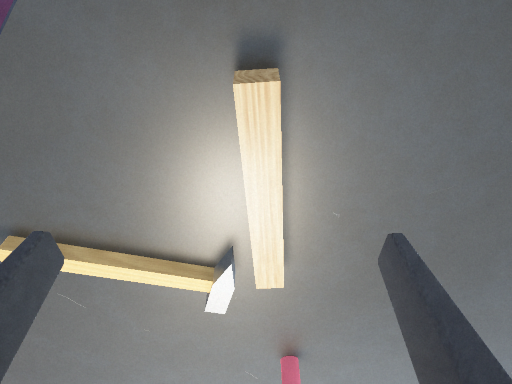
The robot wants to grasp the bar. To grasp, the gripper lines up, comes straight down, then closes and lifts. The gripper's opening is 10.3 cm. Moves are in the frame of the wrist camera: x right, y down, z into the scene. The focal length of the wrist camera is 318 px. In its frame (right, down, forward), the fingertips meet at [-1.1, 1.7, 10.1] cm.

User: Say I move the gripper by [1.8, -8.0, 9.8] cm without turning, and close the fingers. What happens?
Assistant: It's held firmly, and lifts cleanly.

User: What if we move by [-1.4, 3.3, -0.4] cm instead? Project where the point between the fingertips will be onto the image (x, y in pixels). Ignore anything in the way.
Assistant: [173, 357]

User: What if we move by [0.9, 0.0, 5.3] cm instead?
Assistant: [251, 228]

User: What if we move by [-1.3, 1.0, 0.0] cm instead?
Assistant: [181, 279]

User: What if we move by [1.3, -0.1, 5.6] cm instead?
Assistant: [259, 223]
